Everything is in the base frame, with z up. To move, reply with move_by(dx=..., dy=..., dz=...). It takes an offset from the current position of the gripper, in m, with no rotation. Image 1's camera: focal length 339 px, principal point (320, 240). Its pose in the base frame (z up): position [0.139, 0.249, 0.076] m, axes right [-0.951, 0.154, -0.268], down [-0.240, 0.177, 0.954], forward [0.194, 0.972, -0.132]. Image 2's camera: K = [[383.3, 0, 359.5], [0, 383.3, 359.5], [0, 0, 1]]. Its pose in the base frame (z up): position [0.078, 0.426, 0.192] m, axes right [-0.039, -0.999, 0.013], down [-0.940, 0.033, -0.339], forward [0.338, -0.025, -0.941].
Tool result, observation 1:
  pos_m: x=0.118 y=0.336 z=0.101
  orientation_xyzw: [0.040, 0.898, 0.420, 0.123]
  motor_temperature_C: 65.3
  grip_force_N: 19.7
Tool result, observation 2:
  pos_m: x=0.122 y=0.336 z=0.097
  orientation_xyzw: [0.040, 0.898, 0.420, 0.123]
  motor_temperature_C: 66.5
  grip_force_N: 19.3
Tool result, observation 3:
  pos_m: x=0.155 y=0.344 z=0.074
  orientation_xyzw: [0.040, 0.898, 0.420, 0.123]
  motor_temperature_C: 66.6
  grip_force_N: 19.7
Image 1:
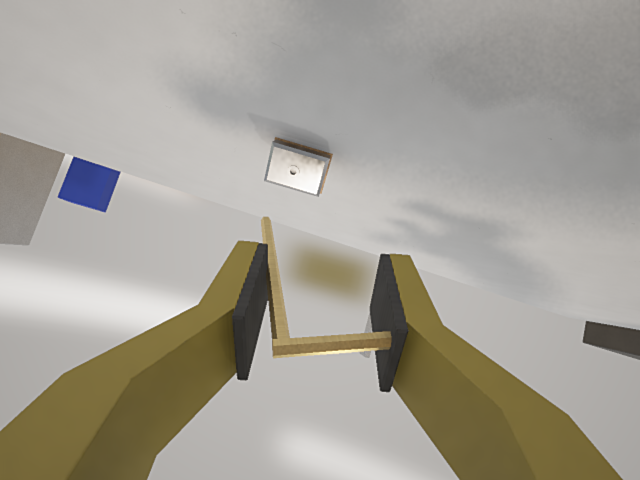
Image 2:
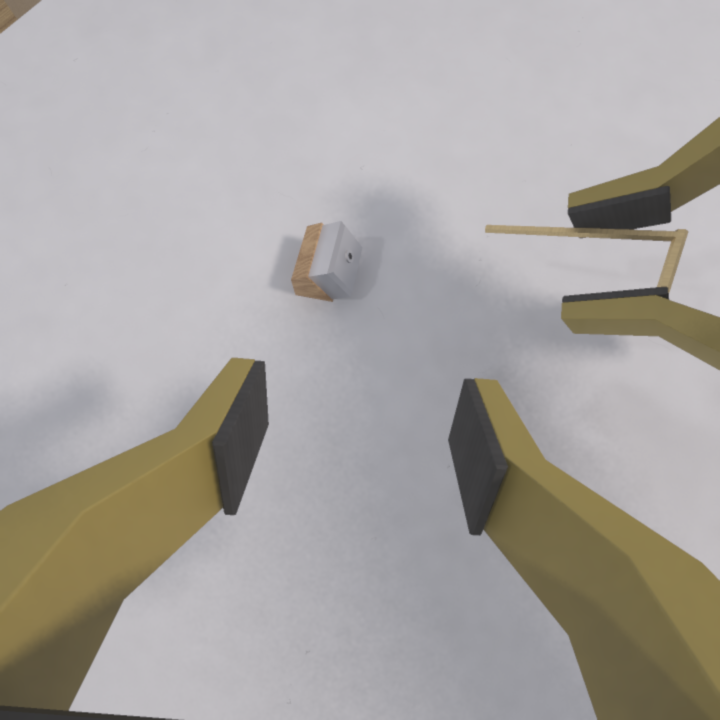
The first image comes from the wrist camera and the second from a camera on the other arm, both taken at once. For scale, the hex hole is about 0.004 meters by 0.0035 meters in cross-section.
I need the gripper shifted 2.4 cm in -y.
move_by(dx=0.000, dy=-0.024, dz=0.000)
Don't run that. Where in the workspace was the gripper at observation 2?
x=0.122 y=0.336 z=0.097
